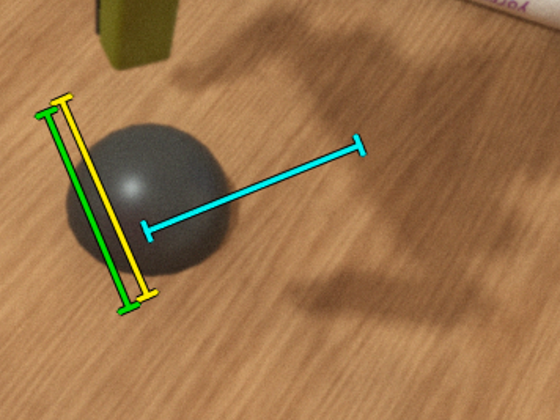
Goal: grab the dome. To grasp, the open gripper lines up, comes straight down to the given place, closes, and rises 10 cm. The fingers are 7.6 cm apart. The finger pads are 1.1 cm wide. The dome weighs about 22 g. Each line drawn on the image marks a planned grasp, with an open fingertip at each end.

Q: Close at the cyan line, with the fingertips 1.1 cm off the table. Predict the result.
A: A finger hits the dome on the way in.
